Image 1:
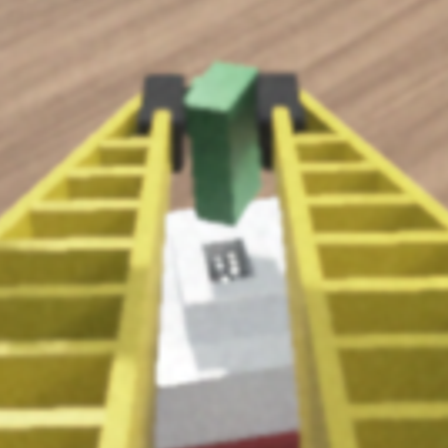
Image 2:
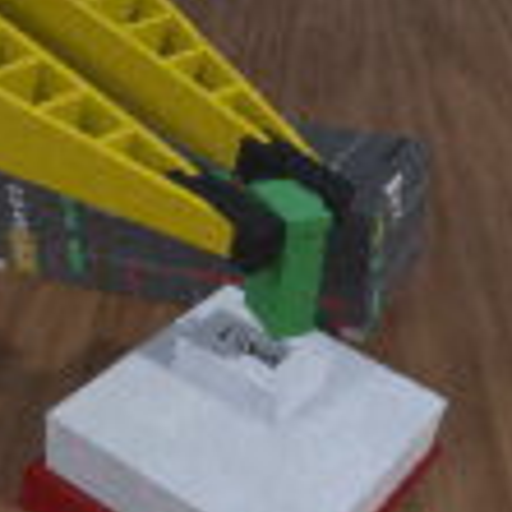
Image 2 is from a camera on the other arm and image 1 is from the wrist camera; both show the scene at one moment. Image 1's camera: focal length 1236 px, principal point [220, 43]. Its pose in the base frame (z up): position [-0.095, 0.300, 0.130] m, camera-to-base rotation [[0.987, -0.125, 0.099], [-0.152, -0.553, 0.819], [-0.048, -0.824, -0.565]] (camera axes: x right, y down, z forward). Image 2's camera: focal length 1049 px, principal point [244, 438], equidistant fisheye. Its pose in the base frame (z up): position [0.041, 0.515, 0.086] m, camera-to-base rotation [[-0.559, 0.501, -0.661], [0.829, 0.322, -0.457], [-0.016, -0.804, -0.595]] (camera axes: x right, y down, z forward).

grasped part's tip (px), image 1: [229, 205]
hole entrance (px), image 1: [226, 259]
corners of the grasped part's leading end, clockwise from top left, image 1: [223, 182], [261, 189], [235, 230], [195, 222]
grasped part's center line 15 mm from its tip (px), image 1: [223, 121]
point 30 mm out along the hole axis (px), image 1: [210, 79]
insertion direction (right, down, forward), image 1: [0.08, 0.92, 0.38]
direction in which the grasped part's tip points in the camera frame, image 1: [0.06, 0.88, 0.47]
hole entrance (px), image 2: [256, 342]
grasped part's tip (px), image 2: [276, 320]
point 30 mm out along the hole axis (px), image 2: [289, 181]
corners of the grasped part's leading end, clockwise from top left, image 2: [242, 305], [279, 298], [311, 335], [273, 343]
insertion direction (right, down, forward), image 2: [-0.15, 0.72, 0.68]
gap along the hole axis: 7.3 mm
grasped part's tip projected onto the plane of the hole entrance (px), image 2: [268, 356]
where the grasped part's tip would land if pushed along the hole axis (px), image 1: [232, 246]
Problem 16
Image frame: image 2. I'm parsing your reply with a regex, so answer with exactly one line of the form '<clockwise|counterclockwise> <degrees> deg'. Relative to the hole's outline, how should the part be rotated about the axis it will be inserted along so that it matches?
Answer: counterclockwise 31 deg
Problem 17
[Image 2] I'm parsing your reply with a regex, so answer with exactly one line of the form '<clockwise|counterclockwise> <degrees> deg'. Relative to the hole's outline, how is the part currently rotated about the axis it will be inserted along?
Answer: clockwise 31 deg
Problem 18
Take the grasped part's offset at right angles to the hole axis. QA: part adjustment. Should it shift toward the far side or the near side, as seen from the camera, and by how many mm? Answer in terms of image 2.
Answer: Far side, 2.8 mm
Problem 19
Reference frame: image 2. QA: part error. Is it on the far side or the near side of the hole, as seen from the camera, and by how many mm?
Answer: Near side, 2.8 mm
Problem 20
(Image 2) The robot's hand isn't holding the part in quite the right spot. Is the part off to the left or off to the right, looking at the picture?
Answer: It's off to the right.
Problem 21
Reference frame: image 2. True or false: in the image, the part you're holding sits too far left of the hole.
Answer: False
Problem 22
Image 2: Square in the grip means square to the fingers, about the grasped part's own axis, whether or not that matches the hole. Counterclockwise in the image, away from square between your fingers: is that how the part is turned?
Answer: No
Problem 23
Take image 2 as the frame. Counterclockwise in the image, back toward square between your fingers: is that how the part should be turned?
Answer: Yes
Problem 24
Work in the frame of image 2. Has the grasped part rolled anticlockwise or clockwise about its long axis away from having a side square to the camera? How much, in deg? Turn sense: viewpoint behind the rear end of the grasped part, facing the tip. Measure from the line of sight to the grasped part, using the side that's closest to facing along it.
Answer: anticlockwise, 30°
